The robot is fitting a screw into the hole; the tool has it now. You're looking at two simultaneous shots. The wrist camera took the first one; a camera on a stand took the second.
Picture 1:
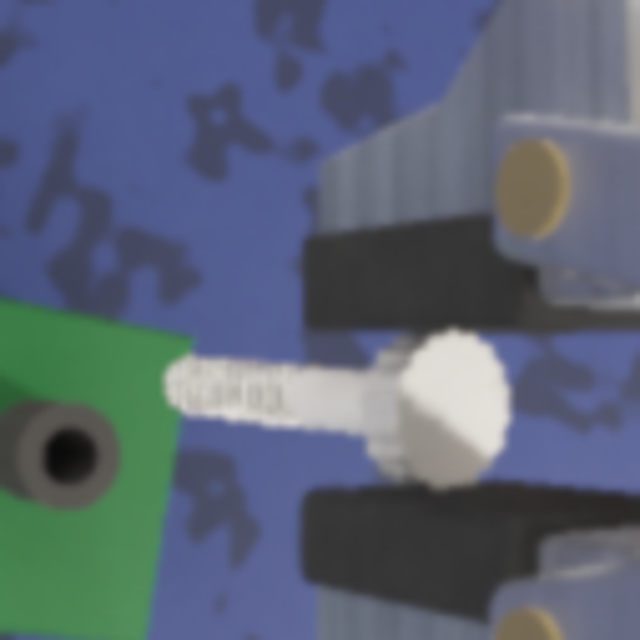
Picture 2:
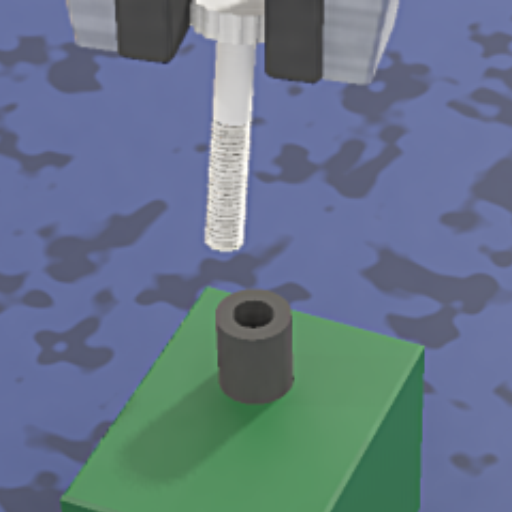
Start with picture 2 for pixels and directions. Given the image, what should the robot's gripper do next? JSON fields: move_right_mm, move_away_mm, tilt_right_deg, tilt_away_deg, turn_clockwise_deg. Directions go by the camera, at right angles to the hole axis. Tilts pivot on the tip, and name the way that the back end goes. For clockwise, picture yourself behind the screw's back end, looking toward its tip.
{"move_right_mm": 2.7, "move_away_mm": -9.6, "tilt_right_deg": -6, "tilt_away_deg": -11, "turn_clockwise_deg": 0}
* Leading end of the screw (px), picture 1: [186, 384]
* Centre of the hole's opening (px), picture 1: [70, 456]
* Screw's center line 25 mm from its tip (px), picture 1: [423, 408]
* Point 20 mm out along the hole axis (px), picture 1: [175, 475]
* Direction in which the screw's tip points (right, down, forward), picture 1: [-0.65, -0.08, 0.75]
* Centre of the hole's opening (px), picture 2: [253, 314]
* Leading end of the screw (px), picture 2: [223, 242]
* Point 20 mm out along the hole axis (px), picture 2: [246, 159]
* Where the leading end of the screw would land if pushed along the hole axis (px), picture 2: [224, 255]
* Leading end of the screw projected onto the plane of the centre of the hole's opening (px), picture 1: [177, 384]
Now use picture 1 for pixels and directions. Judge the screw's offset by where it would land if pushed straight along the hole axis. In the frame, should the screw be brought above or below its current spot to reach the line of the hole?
Below
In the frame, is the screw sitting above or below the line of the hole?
Above
